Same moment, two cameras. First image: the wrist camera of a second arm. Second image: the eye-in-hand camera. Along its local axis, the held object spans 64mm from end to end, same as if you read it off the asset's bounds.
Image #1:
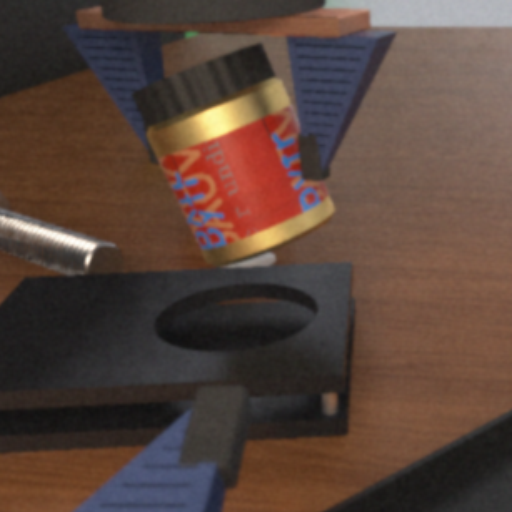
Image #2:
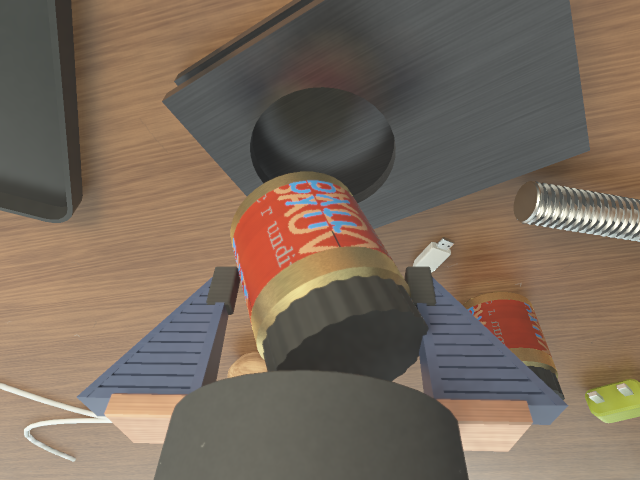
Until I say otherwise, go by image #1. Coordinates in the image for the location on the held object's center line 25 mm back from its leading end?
[244, 174]
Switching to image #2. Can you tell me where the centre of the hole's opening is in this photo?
[322, 156]
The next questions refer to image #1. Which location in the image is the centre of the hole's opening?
[237, 314]
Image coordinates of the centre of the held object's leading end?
[273, 239]
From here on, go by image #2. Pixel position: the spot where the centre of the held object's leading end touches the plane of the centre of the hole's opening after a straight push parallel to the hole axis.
[298, 181]
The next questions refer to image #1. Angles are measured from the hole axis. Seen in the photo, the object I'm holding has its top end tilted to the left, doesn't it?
Yes
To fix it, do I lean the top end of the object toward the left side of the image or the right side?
Right side
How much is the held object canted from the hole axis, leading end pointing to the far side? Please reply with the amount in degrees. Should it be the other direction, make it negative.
-11
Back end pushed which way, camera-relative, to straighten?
Toward the camera.
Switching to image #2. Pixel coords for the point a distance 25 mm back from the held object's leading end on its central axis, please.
[313, 268]
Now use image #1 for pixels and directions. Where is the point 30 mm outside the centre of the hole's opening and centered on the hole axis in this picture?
[226, 238]
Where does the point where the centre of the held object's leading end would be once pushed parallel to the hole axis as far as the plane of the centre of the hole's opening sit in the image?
[280, 305]
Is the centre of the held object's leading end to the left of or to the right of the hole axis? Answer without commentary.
right
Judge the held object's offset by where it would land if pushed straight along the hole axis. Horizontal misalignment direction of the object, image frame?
right
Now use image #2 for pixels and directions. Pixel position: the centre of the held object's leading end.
[294, 223]
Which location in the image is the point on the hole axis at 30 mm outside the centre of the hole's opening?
[319, 205]
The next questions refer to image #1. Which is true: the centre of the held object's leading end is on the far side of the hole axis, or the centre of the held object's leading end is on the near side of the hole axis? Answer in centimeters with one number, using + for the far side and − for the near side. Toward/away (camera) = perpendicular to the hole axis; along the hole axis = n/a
+0.4
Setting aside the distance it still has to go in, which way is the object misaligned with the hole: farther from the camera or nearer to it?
Farther
